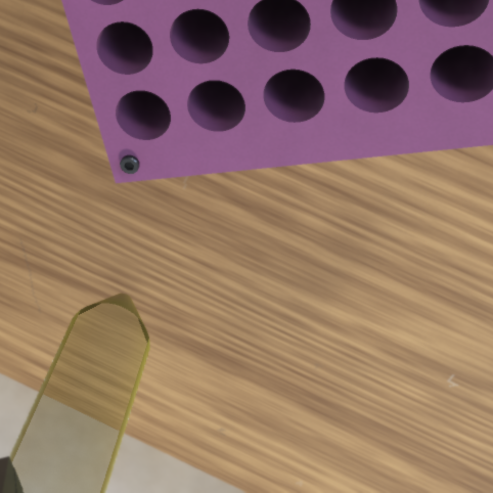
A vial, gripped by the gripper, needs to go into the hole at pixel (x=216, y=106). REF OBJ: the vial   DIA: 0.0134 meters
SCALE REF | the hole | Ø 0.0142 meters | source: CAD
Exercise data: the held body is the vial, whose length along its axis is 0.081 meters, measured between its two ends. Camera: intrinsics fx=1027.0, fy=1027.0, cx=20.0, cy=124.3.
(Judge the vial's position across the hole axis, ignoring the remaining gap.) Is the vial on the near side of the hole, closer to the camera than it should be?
Yes
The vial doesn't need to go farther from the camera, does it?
Yes, it does.
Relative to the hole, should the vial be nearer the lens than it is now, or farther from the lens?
Farther
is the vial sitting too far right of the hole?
no
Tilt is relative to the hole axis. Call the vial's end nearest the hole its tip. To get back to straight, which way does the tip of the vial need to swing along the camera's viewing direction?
Toward the camera
